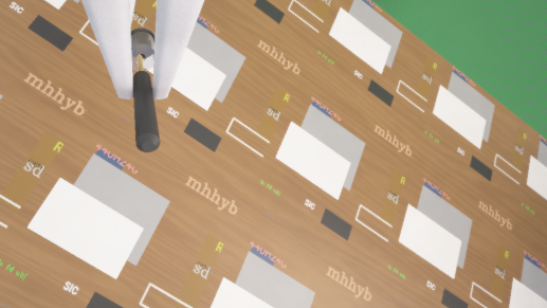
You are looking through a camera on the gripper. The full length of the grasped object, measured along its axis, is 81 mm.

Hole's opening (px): (141, 58)
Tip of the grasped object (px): (139, 53)
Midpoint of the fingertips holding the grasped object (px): (142, 93)
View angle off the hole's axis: 22.7°
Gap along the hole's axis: 0.2 mm
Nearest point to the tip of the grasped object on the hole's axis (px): (141, 58)
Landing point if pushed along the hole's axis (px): (139, 53)
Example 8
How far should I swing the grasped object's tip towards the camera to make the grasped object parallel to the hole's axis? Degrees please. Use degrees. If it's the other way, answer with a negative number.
-0.8
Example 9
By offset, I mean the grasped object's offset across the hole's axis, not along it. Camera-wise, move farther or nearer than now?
Farther
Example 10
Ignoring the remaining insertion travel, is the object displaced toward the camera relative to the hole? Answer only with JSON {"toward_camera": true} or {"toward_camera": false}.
{"toward_camera": true}
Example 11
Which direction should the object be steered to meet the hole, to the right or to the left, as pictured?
It should be steered to the right.
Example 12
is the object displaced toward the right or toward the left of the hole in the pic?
toward the left
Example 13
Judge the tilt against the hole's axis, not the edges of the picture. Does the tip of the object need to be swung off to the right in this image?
Yes.
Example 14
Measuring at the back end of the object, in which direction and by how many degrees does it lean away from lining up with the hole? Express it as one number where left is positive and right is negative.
-1.8°
